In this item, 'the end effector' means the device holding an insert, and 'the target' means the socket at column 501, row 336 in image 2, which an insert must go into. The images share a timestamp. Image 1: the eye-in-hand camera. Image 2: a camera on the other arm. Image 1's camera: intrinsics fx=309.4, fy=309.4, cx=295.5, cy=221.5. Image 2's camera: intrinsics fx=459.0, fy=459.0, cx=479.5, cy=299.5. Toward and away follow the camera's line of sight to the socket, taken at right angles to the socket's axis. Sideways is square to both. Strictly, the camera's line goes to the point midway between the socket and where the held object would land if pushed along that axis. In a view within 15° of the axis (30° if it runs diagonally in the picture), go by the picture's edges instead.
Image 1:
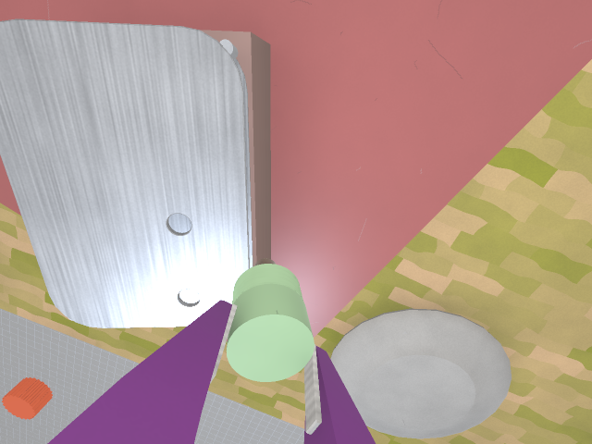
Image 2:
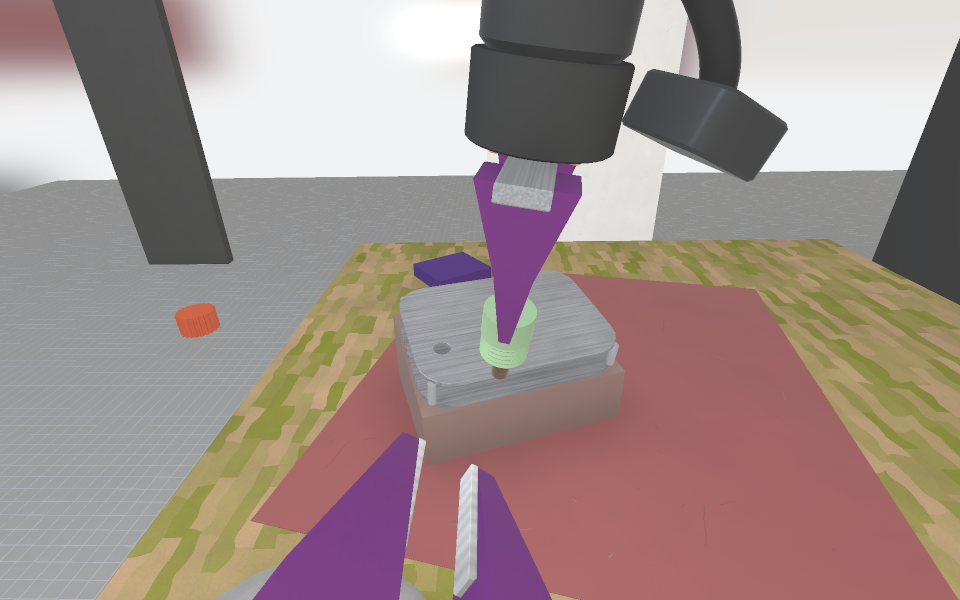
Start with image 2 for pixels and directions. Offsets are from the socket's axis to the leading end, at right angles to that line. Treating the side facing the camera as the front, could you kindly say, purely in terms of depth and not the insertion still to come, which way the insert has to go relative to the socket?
Toward the back

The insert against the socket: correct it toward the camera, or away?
away

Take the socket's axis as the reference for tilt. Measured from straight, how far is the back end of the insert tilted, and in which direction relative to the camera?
3°, toward the camera

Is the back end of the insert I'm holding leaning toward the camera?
Yes.

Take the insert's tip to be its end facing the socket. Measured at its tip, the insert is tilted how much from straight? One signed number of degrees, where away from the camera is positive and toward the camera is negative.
+3°

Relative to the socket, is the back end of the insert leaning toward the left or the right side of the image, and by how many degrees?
Toward the right side, 2 degrees
